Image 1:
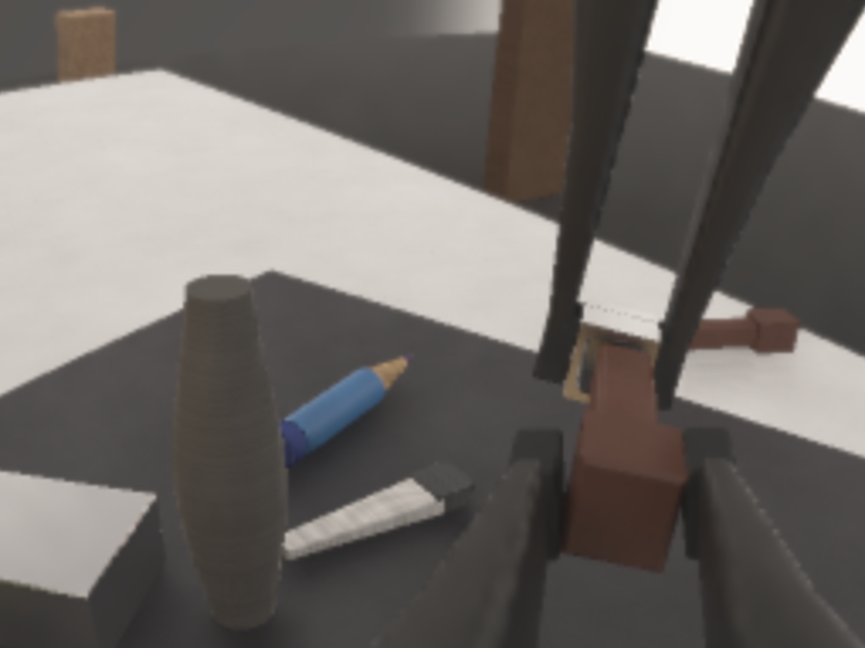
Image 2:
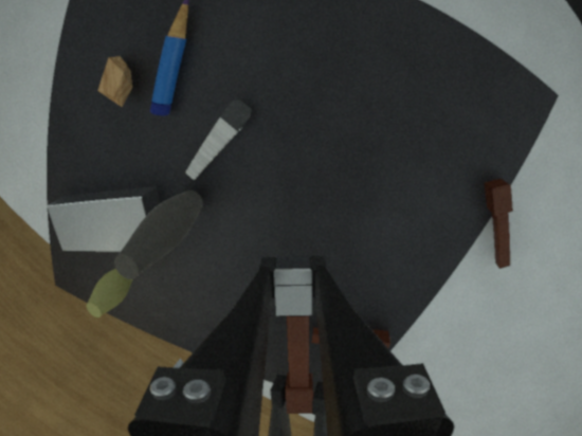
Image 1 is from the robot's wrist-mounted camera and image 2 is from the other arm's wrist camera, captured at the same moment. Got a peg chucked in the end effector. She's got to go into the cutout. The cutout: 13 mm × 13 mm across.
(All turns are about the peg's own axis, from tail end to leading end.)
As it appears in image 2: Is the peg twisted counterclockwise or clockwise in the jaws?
Counterclockwise
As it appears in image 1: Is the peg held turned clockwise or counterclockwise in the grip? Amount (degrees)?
14° clockwise
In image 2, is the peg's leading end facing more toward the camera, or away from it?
Toward
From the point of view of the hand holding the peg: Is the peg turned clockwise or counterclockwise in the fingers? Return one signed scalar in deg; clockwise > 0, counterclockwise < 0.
14
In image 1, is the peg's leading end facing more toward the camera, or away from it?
Away
